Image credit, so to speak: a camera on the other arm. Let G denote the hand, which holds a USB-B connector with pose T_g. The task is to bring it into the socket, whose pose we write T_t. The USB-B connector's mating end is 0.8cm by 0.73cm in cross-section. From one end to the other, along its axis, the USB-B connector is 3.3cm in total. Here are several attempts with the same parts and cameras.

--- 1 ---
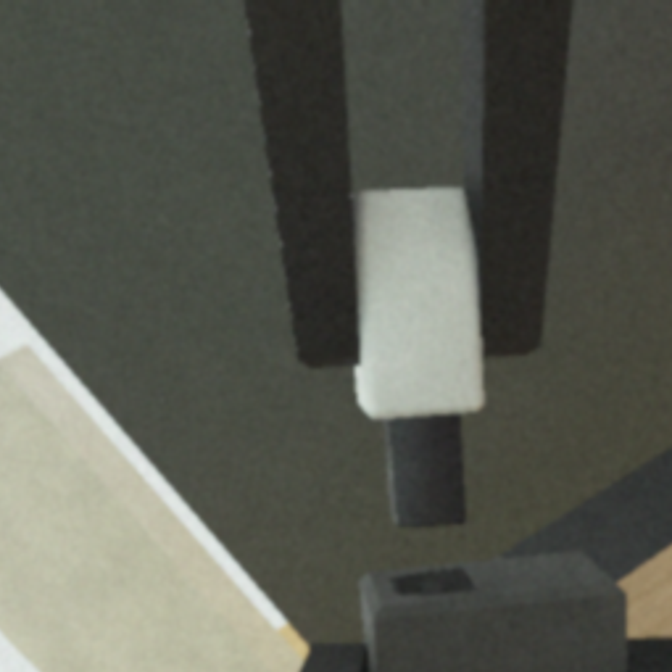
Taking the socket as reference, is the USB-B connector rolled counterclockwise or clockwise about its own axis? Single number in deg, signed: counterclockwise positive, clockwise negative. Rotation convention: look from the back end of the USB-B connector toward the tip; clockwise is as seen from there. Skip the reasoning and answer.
0
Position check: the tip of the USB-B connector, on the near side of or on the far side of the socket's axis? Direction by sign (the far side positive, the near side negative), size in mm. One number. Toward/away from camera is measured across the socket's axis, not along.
0
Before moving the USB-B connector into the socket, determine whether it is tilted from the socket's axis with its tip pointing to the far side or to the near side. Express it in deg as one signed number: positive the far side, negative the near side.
0
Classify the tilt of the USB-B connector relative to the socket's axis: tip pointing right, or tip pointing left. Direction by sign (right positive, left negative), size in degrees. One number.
0

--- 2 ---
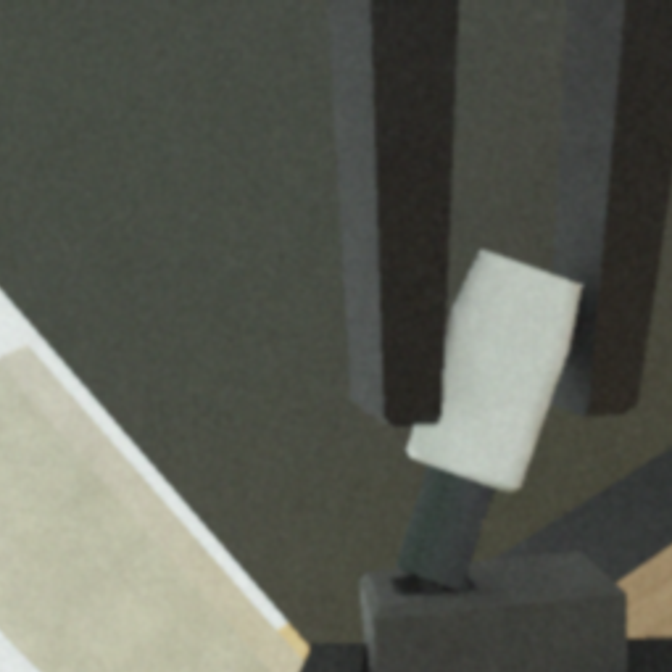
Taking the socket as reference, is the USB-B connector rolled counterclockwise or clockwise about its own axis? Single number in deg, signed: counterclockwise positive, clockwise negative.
-16
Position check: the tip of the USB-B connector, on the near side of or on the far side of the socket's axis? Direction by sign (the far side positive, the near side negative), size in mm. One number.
-2
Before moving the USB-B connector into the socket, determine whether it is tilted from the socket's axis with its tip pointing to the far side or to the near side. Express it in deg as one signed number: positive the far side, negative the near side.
-2
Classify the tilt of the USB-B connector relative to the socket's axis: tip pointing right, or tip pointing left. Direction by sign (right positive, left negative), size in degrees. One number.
-22

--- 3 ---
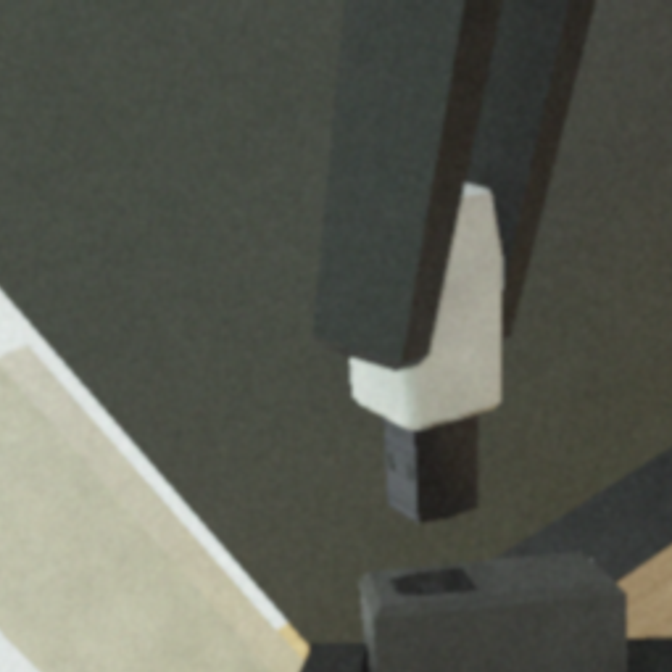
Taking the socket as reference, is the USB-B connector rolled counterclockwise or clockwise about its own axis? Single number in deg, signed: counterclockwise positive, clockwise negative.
26
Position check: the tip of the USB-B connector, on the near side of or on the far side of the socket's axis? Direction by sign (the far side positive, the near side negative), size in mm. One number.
2
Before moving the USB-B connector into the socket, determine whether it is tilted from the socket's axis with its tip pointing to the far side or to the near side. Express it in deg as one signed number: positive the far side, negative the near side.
14
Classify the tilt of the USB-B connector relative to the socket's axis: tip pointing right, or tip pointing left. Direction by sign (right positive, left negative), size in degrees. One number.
-2
